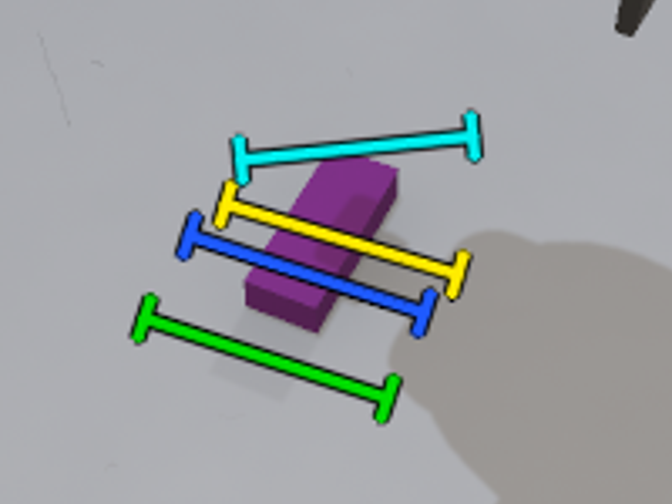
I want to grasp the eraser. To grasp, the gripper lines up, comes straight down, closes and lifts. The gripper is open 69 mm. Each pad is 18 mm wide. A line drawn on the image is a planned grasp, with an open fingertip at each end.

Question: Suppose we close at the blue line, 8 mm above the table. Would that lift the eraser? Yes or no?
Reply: Yes
